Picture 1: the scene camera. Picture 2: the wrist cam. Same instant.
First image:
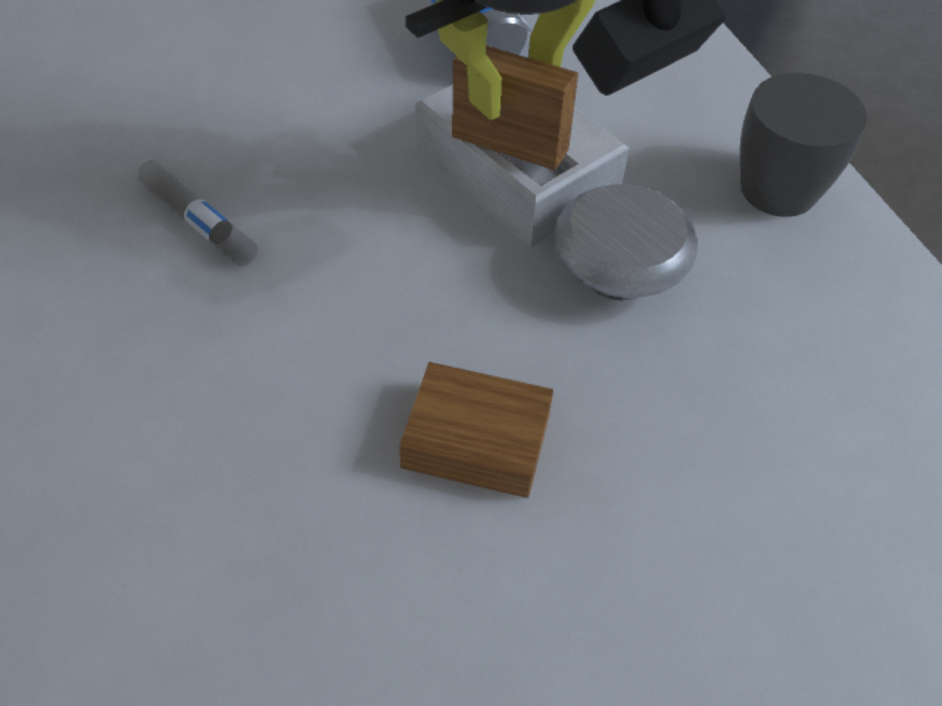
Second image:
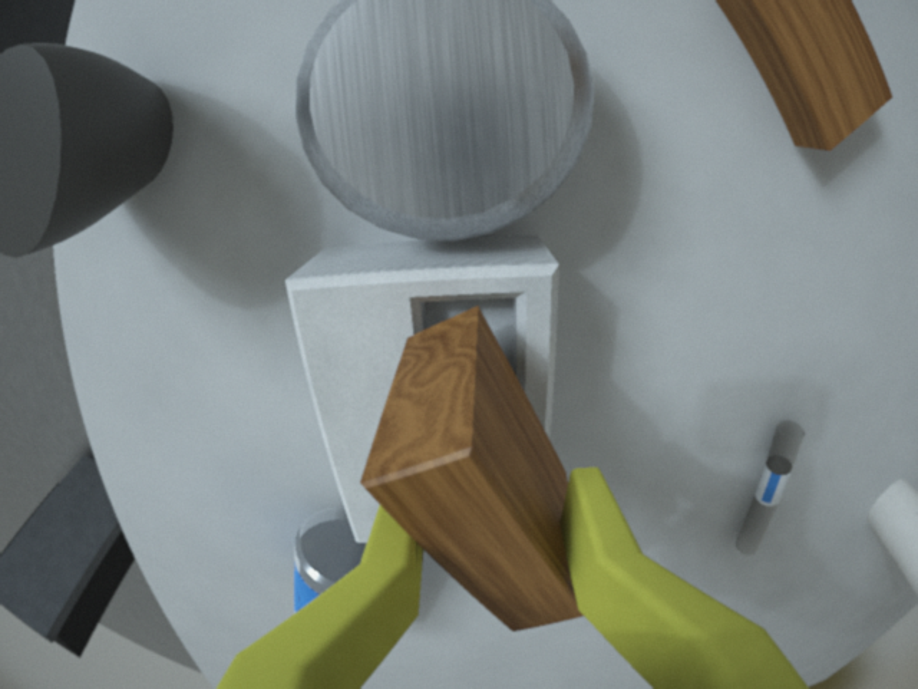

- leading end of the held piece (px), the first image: (510, 144)
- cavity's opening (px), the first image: (516, 140)
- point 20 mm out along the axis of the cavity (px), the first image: (519, 107)
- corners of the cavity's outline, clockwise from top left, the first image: (462, 118), (494, 101), (573, 163), (540, 182)
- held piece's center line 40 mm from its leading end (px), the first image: (515, 72)
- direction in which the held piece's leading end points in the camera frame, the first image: [-0.03, 0.65, 0.76]
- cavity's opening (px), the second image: (473, 413)
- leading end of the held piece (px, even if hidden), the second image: (495, 411)
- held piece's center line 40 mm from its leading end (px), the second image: (497, 552)
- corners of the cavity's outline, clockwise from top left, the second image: (419, 305), (517, 301), (514, 493), (440, 495)
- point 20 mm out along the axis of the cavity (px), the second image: (474, 469)
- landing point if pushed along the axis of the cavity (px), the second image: (495, 408)
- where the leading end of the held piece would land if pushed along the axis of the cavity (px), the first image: (509, 146)
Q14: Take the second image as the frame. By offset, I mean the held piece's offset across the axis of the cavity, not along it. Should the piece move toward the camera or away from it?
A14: away
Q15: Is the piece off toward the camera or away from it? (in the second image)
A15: toward
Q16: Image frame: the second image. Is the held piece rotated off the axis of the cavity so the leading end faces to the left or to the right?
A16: right
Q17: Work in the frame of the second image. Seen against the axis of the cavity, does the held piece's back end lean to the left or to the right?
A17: left
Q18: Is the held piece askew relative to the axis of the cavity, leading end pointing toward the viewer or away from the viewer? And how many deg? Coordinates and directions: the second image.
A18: toward, 2.6 degrees
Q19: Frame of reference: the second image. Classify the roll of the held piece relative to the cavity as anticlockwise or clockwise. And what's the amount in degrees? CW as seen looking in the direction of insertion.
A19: anticlockwise, 24.4 degrees
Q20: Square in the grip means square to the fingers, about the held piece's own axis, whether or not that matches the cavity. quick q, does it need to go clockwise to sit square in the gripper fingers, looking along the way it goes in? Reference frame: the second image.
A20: yes
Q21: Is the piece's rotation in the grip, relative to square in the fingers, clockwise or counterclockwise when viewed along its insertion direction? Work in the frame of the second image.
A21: Counterclockwise
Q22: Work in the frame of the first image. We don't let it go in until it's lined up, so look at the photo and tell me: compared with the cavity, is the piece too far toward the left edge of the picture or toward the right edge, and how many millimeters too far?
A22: Toward the left edge, 3.0 mm
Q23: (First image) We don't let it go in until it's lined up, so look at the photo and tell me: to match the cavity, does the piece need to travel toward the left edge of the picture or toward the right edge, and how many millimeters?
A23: Toward the right edge, 3.0 mm
